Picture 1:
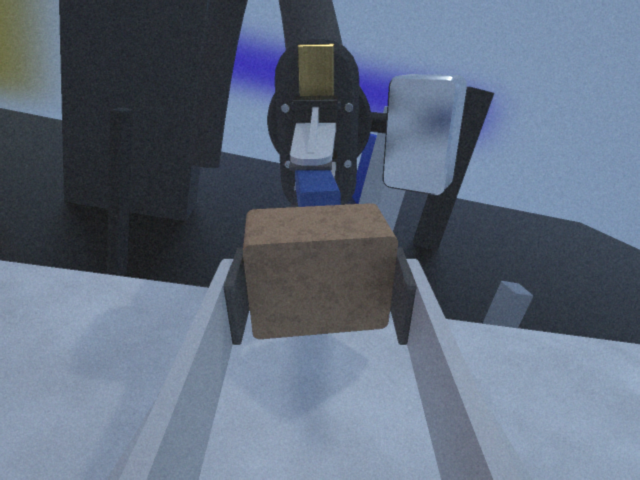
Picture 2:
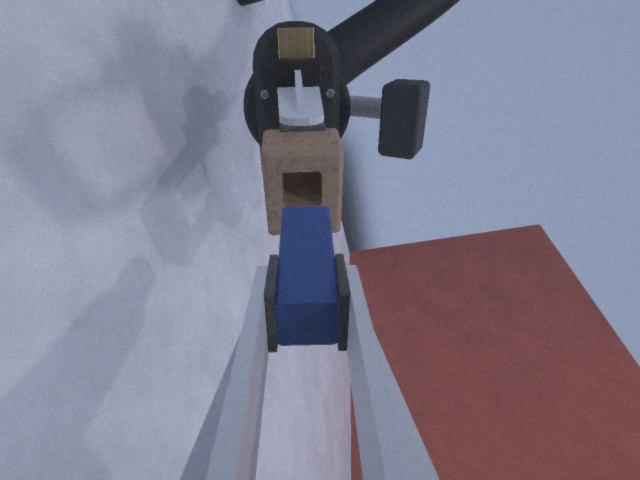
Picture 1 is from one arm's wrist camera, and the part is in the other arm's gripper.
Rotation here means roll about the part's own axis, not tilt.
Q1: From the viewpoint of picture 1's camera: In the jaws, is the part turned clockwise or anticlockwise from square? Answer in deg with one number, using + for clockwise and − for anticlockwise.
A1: 0
